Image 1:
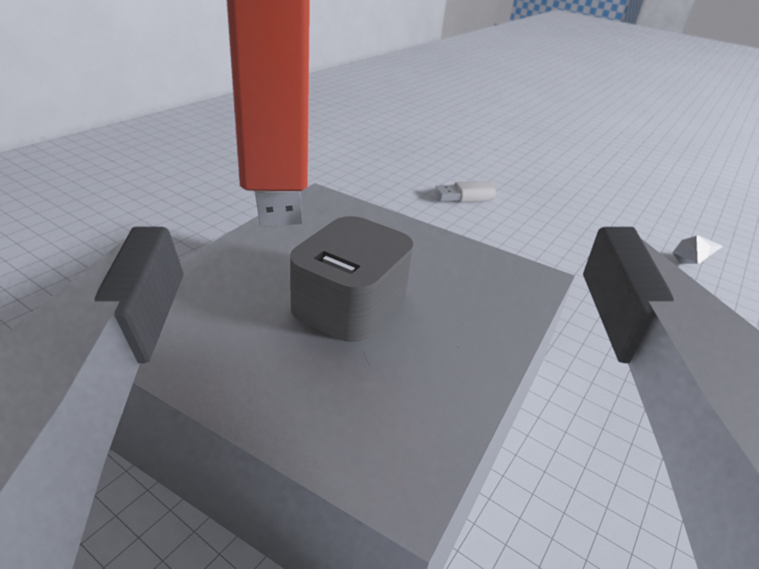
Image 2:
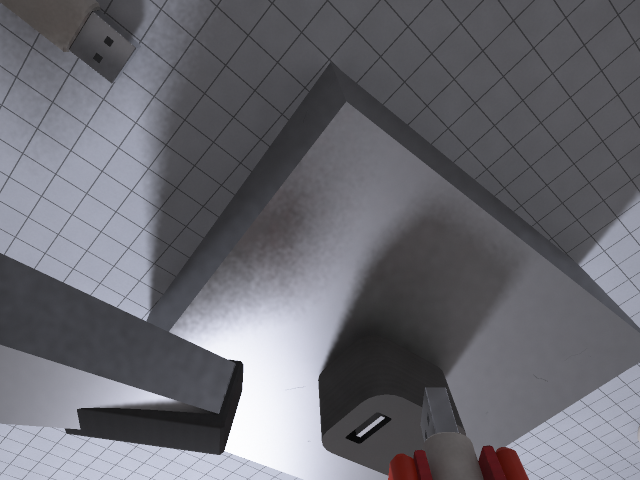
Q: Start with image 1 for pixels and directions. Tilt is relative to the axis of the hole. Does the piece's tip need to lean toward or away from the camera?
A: It needs to lean toward the camera.
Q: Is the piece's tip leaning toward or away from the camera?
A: It's leaning away from the camera.
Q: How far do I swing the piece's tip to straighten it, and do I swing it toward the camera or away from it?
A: 5°, toward the camera
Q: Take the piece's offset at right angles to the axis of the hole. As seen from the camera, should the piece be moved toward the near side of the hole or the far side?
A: near
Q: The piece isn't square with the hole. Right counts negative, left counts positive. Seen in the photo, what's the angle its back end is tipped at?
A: 4°
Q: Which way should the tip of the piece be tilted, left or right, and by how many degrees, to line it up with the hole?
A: Left, 4 degrees
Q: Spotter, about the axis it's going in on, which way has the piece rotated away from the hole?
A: Counterclockwise
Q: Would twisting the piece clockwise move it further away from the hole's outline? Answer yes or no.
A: No
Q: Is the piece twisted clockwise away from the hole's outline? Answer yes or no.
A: No
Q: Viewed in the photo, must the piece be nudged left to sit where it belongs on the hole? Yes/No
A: No
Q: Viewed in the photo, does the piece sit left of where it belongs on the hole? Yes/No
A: Yes
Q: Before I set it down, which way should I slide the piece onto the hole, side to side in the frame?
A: Right
